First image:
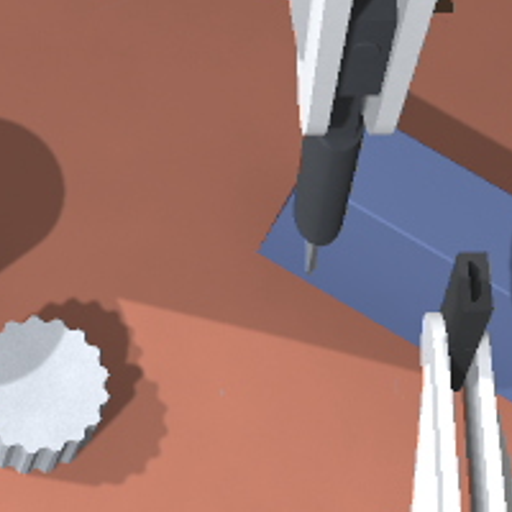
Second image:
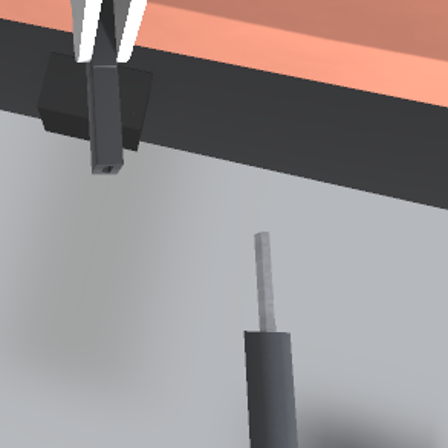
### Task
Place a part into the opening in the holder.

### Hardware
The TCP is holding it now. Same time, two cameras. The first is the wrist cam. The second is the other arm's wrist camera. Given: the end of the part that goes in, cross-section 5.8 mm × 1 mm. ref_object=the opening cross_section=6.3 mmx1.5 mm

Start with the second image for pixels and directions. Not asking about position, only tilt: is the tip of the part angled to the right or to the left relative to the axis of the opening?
Right
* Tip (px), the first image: (309, 256)
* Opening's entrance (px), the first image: (475, 281)
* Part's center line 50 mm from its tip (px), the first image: (346, 62)
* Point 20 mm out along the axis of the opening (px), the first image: (496, 222)
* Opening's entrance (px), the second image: (107, 169)
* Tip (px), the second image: (260, 233)
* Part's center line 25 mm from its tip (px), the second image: (271, 404)
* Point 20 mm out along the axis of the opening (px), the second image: (114, 297)
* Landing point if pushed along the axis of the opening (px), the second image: (253, 166)
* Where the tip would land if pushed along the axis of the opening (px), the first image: (308, 286)
